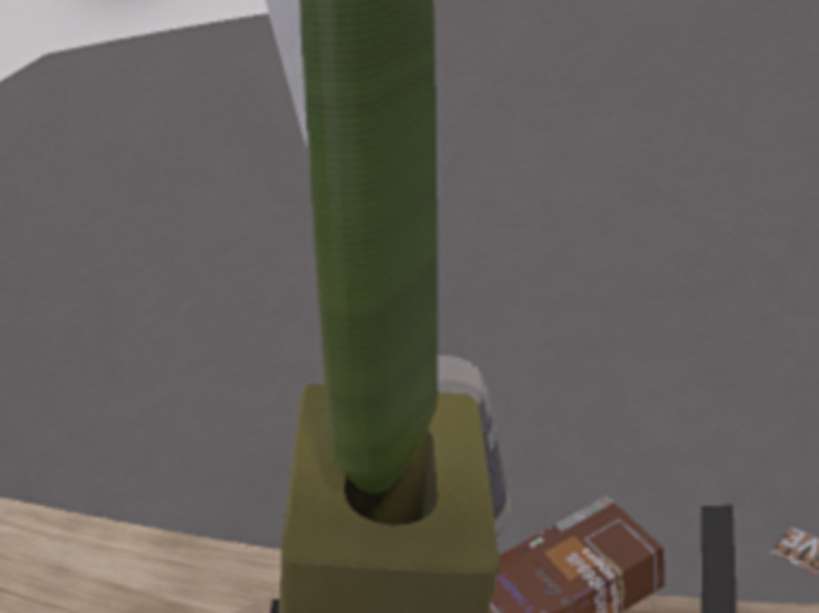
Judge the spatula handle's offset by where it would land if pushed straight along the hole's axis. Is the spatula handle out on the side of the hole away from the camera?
No
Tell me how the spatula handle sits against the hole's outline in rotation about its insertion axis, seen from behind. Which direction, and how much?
Clockwise, 28.3 degrees
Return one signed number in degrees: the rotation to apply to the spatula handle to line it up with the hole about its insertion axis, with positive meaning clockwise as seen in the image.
-28.3
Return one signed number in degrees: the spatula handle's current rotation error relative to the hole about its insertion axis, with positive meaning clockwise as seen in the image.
28.3
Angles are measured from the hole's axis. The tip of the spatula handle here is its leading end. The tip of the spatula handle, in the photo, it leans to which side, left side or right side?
right
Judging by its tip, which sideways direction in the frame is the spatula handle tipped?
Right
